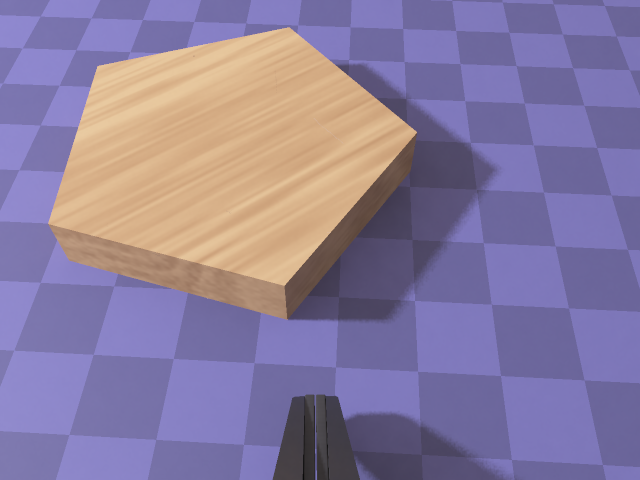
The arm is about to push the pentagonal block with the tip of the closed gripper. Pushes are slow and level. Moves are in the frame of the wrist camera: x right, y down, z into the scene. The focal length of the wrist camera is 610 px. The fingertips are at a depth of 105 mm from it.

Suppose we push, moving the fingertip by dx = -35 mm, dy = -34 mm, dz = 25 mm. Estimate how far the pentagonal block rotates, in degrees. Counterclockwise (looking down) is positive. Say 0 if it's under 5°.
-17
